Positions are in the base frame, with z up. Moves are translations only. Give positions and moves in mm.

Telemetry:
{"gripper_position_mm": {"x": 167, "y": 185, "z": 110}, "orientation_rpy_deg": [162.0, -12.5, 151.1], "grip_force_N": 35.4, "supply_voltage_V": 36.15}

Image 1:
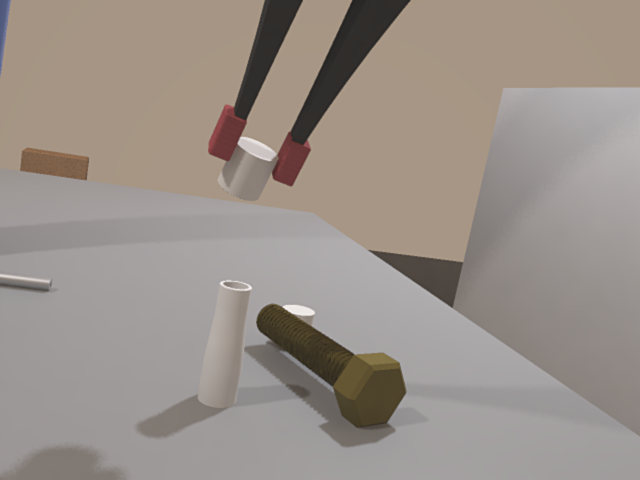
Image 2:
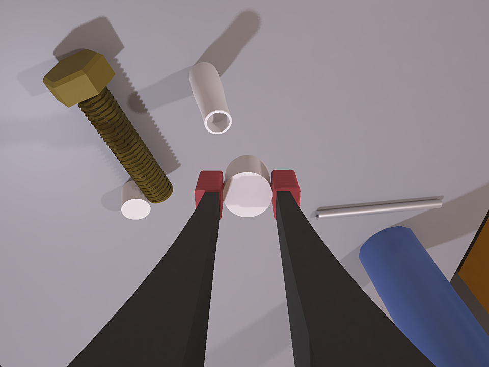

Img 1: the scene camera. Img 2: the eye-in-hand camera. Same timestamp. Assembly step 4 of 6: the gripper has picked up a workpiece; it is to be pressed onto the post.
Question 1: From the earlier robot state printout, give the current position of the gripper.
{"x": 167, "y": 185, "z": 110}
